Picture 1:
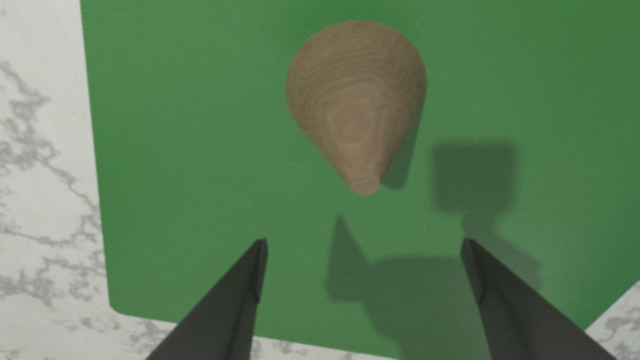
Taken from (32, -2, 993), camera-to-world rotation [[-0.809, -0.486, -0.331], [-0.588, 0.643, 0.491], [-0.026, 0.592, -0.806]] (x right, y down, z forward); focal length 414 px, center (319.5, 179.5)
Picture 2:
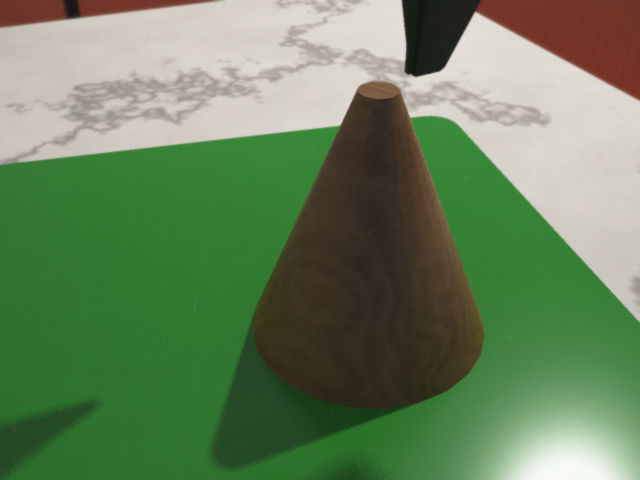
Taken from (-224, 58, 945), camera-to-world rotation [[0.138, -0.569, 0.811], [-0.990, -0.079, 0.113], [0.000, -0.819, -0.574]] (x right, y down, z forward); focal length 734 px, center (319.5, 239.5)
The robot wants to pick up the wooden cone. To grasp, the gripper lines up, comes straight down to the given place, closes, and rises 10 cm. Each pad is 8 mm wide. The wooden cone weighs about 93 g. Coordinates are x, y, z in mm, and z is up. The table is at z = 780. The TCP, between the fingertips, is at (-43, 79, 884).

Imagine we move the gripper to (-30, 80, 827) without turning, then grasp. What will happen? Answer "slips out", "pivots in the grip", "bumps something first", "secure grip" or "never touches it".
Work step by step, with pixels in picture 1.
Open fingertips: (259, 148) and (410, 147)
Their height above the table: 47 mm
Way in: clear.
The fingers overlap it by 37 mm from their tips.
Width at the pads: 39 mm
Once gripped, the pads press on it about 25° from head-on.
Weight: about 93 g
Center of mass: (357, 113), 6 mm horizontally from the middle of where it's gripped
The pads can hold that.
Answer: secure grip
